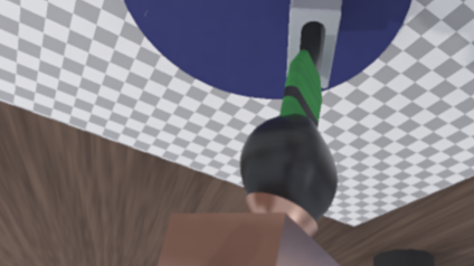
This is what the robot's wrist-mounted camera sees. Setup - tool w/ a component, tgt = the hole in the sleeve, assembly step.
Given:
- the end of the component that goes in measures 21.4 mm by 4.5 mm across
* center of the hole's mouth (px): [310, 53]
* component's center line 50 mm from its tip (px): [284, 205]
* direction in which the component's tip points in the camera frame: [0.18, -0.94, 0.30]
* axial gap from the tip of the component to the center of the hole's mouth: 2.3 mm
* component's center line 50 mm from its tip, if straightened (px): [303, 202]
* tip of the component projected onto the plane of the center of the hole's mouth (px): [310, 60]
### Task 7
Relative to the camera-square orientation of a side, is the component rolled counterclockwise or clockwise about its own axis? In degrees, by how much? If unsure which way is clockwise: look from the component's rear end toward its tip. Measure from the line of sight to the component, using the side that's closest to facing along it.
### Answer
counterclockwise, 28°
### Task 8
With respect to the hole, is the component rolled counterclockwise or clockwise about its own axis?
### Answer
counterclockwise
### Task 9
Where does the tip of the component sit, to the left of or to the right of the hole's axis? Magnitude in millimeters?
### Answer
left, 0.1 mm
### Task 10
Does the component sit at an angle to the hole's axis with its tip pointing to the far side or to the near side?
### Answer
near side
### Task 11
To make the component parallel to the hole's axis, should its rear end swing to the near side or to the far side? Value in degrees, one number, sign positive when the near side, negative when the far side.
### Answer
4
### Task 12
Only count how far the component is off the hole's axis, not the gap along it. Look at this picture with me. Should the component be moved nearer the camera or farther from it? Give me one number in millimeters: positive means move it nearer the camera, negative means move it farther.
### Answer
+2.8 mm
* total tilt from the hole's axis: 7°
